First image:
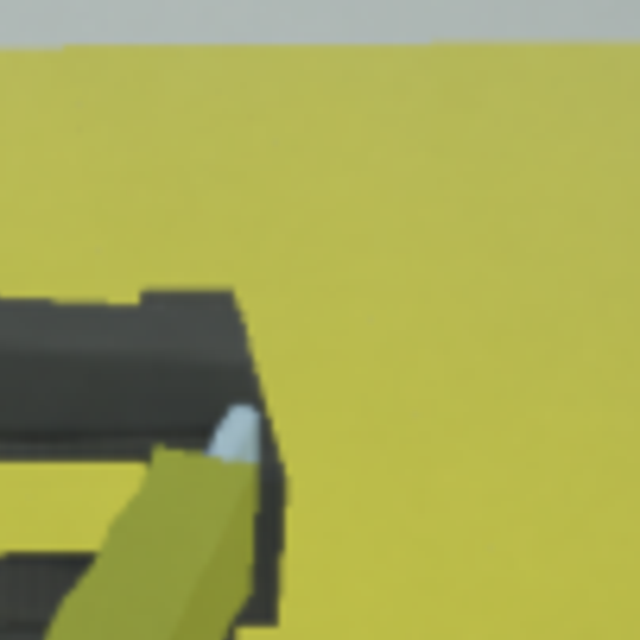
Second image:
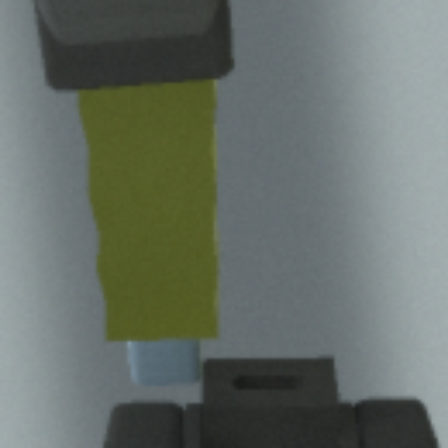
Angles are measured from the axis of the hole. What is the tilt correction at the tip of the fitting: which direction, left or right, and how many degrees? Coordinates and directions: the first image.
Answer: Left, 21°

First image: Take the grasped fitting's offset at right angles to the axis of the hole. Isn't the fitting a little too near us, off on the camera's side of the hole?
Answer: Yes

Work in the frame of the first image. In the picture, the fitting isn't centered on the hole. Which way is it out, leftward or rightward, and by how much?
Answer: Rightward, 3.4 mm

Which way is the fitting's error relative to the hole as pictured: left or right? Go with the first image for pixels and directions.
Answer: Right
